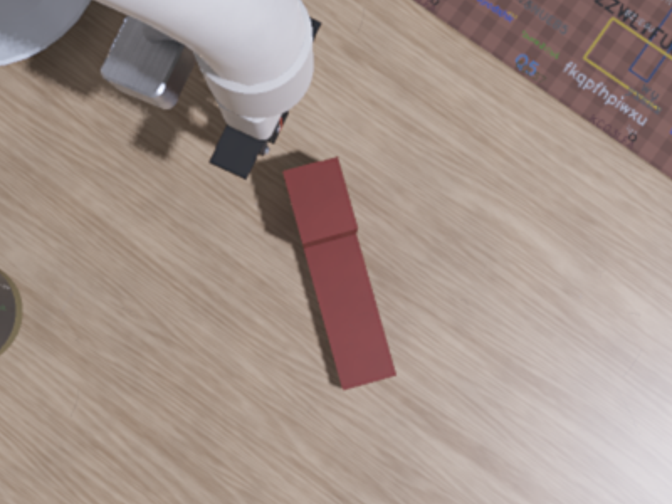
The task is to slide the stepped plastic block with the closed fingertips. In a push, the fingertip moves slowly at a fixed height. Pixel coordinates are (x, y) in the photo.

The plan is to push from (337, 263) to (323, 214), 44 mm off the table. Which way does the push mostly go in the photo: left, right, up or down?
up

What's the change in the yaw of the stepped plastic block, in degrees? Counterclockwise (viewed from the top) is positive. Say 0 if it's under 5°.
0
